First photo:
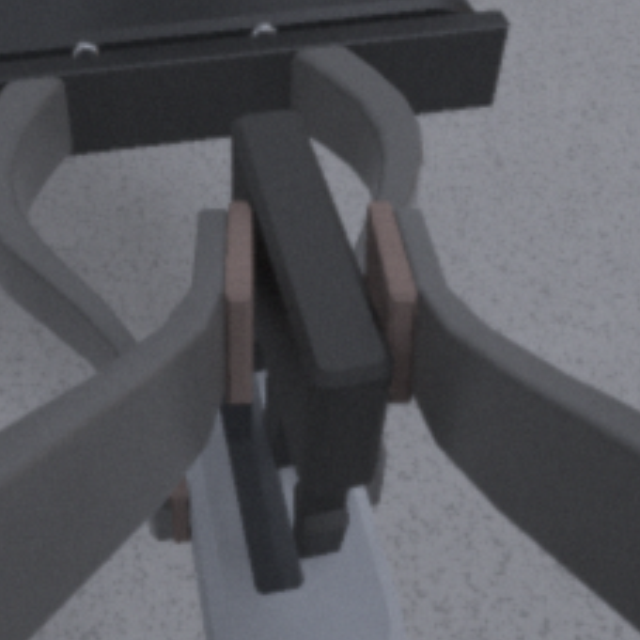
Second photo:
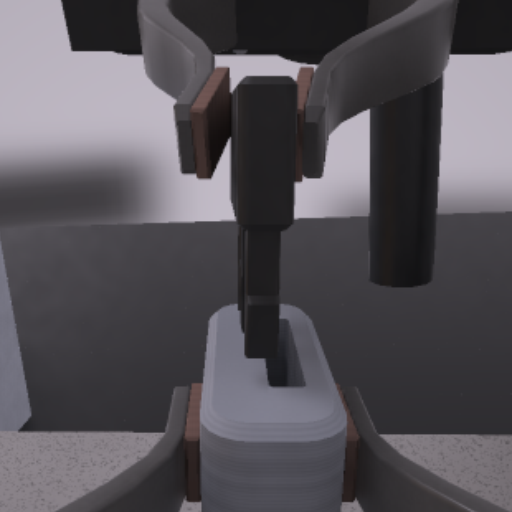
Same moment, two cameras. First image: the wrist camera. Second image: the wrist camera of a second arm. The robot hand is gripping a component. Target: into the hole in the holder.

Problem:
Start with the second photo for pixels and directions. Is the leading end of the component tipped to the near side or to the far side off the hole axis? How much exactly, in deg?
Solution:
near side, 2 degrees

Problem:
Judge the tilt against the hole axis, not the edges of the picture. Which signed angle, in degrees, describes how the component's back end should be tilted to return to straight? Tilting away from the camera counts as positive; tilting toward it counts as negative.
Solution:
-2°

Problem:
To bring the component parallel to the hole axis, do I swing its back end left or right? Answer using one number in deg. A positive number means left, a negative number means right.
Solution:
0

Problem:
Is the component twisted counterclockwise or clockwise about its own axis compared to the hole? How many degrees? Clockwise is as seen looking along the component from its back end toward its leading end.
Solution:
counterclockwise, 2 degrees

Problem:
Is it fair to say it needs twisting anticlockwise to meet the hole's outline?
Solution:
No

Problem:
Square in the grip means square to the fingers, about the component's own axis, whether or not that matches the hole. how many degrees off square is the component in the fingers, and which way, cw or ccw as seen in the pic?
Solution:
13° ccw

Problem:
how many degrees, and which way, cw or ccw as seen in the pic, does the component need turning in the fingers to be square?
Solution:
13° cw

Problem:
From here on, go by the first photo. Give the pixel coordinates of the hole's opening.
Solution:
(254, 465)

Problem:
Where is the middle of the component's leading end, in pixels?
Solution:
(289, 445)

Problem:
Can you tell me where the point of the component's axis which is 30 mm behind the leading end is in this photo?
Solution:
(300, 289)

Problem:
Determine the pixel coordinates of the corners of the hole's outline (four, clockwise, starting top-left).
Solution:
(210, 363), (252, 356), (306, 587), (256, 596)

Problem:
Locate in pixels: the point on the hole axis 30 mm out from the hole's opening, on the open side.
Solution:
(257, 310)

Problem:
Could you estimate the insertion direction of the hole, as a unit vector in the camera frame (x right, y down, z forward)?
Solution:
[0.00, 0.76, 0.65]

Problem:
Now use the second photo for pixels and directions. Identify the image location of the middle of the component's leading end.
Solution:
(255, 329)

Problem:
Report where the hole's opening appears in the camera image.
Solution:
(280, 348)

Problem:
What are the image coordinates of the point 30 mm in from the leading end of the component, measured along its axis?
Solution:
(258, 150)

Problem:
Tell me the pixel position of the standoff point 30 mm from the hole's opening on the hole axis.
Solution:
(285, 174)

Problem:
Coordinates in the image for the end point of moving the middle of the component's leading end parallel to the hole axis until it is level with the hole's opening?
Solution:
(255, 347)

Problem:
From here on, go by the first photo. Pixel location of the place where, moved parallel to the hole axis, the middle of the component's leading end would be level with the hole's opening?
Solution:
(288, 461)

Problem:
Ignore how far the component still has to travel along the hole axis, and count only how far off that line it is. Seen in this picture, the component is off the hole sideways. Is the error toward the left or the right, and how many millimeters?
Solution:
Toward the right, 4.3 mm

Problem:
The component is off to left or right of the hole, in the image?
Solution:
Right
